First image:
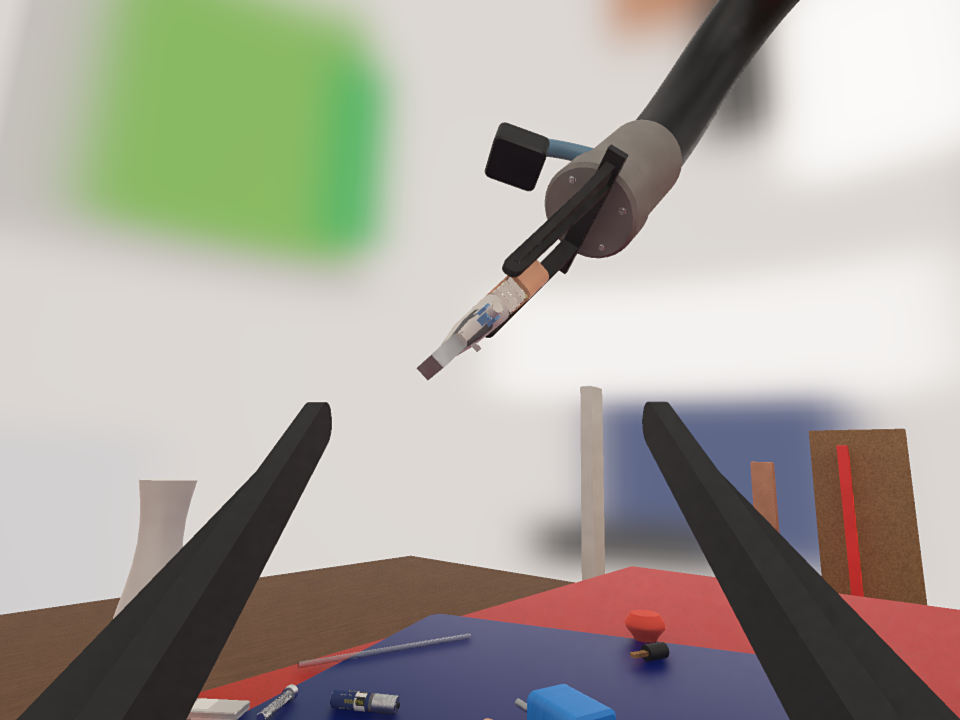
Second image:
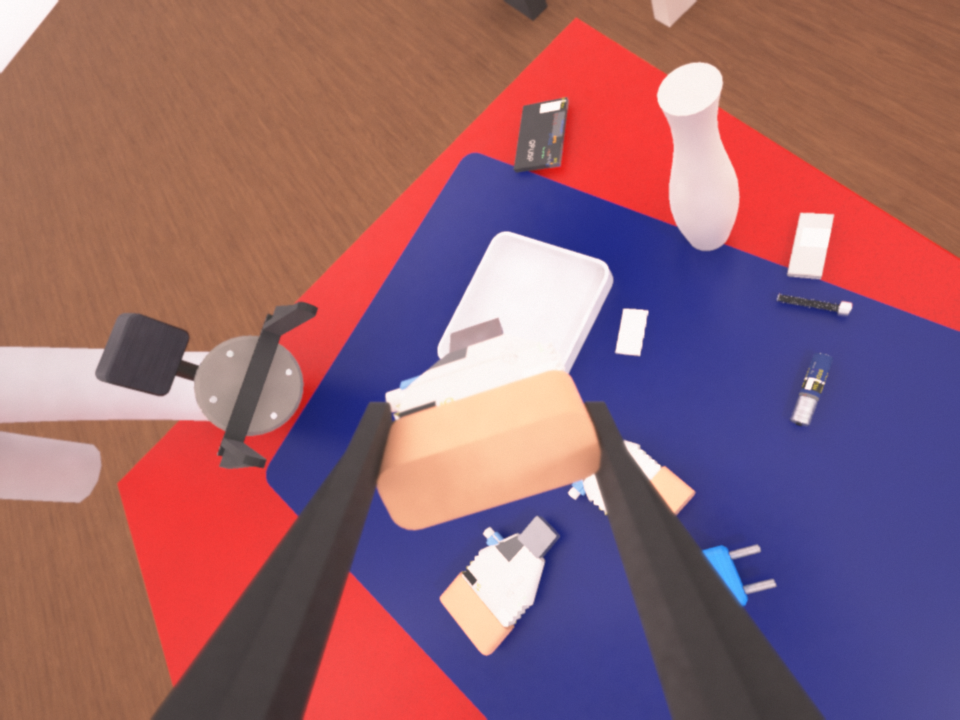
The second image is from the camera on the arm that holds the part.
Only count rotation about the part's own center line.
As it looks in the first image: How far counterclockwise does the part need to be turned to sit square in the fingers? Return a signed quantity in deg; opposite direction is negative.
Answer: 19
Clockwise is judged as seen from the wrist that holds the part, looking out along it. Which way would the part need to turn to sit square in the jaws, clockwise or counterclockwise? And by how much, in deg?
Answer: Clockwise, 19°
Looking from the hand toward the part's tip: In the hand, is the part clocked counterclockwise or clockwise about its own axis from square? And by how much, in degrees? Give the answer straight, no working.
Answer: Counterclockwise, 19°
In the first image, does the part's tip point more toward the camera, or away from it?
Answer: Toward
